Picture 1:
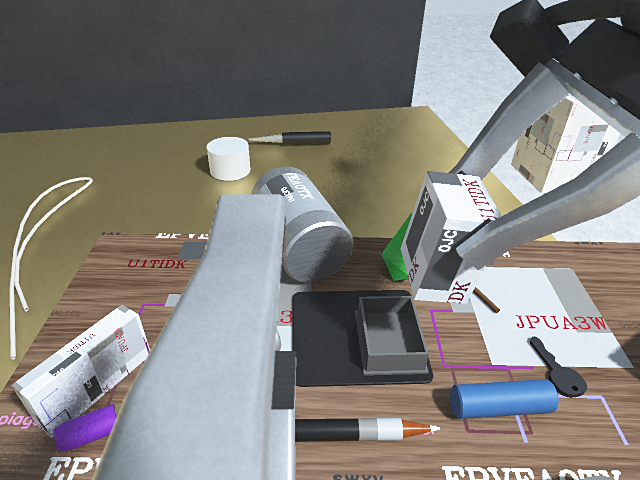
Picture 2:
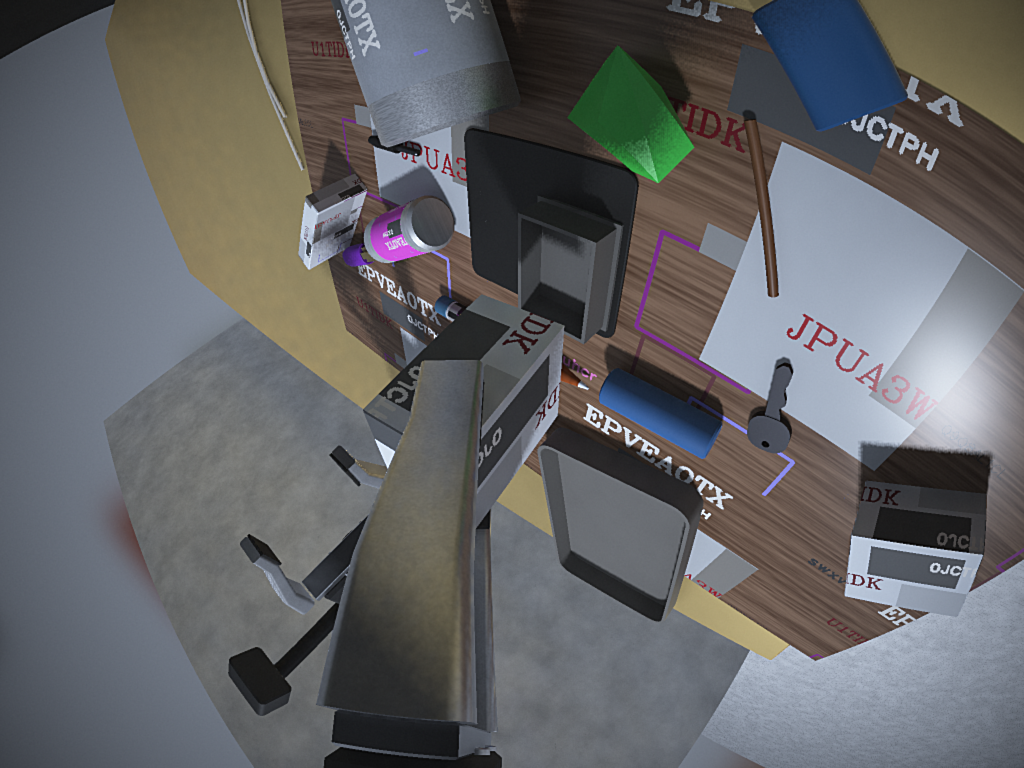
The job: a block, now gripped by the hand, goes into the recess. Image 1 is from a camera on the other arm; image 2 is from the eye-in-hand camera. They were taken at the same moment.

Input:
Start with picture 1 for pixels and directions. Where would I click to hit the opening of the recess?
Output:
(391, 323)
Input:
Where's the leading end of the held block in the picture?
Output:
(431, 275)
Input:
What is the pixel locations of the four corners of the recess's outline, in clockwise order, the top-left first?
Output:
(362, 298), (410, 297), (425, 352), (370, 353)
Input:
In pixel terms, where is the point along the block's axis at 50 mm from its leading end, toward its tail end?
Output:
(458, 210)
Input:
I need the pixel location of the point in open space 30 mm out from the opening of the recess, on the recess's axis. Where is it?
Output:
(397, 292)
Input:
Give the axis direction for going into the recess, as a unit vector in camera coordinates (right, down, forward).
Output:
[-0.01, 0.78, 0.62]
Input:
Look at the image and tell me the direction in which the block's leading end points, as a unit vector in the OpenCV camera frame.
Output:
[-0.14, 0.76, 0.63]
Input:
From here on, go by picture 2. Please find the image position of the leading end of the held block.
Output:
(522, 357)
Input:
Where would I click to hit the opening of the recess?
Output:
(552, 280)
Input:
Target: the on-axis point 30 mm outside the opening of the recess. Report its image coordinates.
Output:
(508, 313)
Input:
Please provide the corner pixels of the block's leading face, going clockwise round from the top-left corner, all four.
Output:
(483, 294), (563, 325), (557, 413), (490, 382)
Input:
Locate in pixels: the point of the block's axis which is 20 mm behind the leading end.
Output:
(492, 393)
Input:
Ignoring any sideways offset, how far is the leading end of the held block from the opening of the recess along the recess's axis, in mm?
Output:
45.1 mm
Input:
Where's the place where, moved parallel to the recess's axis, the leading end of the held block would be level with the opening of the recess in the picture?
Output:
(590, 300)
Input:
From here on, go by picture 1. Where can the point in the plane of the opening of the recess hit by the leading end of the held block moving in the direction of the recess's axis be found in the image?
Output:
(420, 324)
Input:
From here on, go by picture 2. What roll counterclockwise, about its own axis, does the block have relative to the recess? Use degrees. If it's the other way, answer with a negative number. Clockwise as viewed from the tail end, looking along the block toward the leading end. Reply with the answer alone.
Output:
0
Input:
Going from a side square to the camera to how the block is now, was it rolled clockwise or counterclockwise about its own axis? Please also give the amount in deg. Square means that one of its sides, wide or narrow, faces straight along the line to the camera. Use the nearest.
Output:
Counterclockwise, 27°
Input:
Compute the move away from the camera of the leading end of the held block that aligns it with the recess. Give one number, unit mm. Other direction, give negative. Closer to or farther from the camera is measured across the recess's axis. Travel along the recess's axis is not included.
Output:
+10.6
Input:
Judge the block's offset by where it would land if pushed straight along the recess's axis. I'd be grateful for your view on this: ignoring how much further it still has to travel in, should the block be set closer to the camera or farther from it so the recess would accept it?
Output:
farther
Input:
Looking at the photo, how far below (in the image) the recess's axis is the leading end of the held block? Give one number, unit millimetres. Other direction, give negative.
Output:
+16.7
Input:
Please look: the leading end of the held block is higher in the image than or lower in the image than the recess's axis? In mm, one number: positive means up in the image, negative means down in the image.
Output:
-16.7
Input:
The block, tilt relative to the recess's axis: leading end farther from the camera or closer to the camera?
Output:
Farther
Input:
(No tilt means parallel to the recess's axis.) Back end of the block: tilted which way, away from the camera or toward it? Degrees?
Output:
Toward the camera, 3°
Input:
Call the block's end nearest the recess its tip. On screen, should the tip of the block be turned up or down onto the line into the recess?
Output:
down
